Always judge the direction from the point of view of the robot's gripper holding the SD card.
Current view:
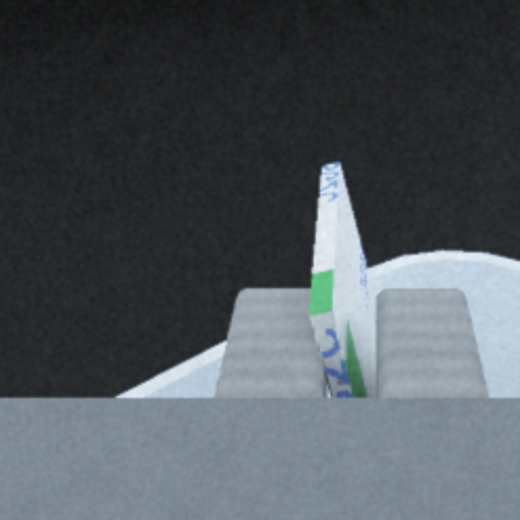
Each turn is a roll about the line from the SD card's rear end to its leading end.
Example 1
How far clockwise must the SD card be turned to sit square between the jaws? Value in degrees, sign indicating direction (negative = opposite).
+14
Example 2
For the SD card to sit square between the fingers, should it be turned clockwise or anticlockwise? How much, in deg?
14° clockwise
